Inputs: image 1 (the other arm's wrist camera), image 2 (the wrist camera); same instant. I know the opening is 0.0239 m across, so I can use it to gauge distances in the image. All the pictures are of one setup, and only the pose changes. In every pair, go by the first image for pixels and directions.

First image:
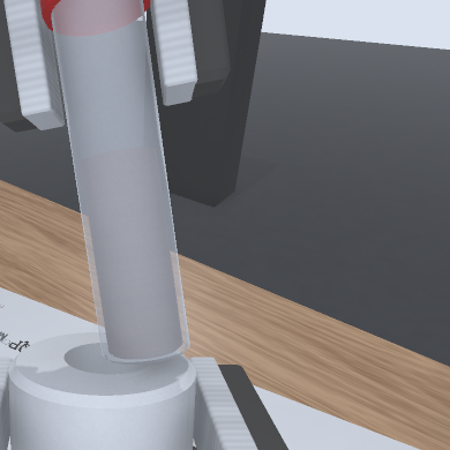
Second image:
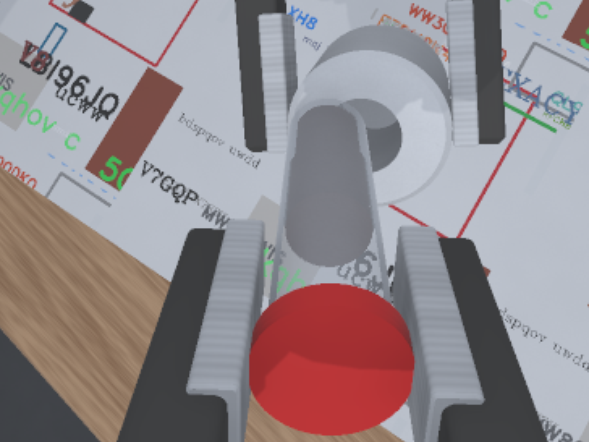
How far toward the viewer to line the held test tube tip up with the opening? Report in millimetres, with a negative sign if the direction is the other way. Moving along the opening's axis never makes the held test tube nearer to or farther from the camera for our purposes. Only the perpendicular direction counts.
-1
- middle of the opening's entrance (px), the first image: [107, 356]

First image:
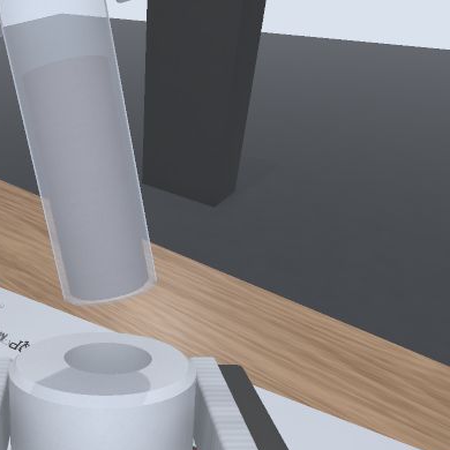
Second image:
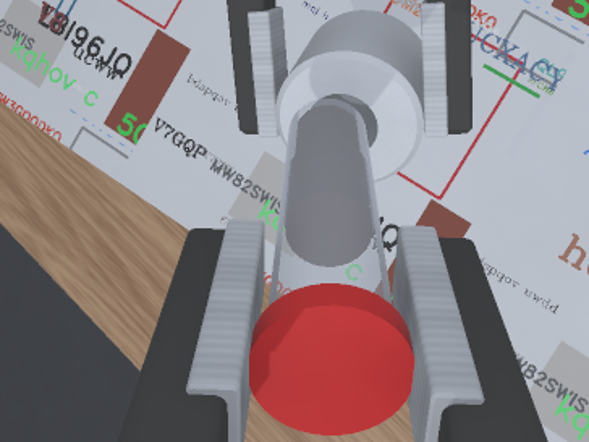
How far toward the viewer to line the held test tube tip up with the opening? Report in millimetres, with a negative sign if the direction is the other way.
-8
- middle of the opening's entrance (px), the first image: [107, 356]
